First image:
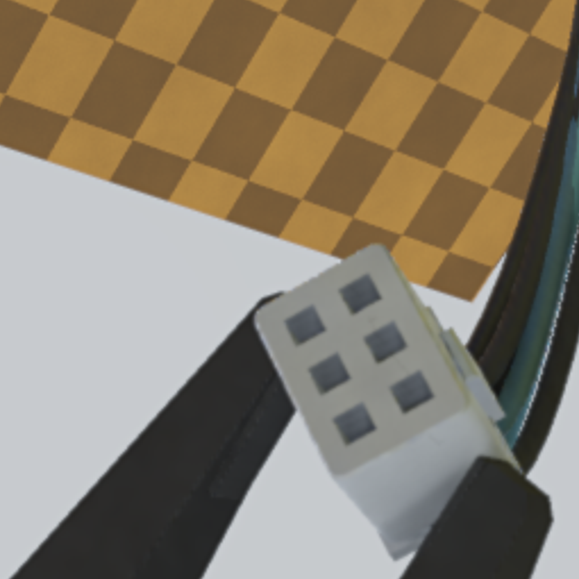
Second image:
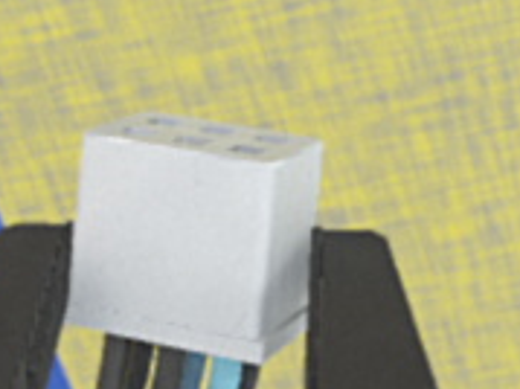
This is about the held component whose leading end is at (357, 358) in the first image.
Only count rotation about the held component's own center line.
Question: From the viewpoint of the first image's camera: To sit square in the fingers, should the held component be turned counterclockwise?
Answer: yes
